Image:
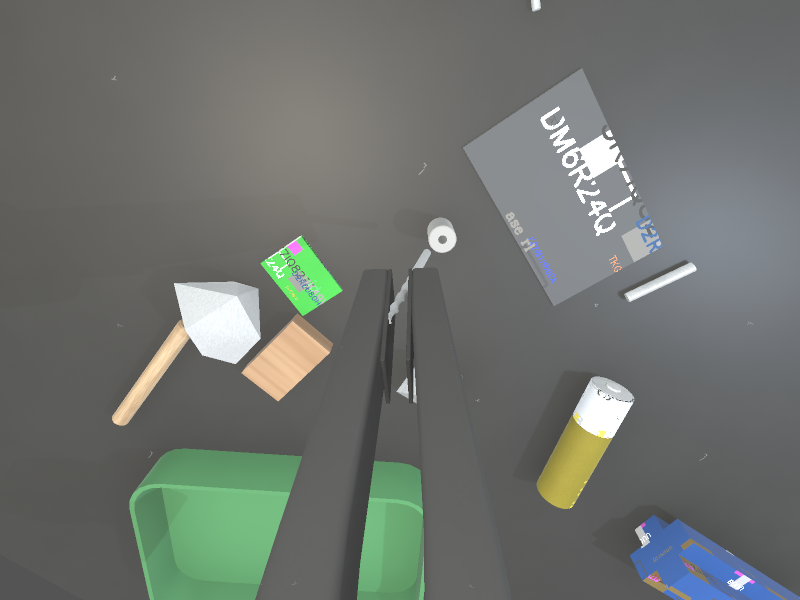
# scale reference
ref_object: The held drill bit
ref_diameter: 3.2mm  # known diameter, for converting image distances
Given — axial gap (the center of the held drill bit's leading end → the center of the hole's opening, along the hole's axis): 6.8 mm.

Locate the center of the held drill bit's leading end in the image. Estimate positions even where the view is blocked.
(427, 252)
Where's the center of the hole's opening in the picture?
(442, 239)
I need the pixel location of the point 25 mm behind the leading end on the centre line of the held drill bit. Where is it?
(412, 276)
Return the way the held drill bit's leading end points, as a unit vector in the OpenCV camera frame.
[0.25, -0.44, 0.86]
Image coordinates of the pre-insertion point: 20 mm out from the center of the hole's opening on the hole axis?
(445, 252)
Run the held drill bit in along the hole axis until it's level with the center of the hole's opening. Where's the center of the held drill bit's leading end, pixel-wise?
(426, 248)
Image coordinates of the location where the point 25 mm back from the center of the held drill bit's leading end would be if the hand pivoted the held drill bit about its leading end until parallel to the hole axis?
(429, 271)
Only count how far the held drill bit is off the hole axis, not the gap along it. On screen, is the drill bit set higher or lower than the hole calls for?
lower
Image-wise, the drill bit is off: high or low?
Low
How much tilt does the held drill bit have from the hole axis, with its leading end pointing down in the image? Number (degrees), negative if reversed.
-5
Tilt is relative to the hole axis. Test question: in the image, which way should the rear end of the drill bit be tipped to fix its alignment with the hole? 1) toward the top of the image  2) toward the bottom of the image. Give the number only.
1
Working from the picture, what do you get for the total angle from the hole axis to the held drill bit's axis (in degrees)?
14 degrees
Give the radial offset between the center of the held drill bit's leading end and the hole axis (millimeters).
7.5 mm
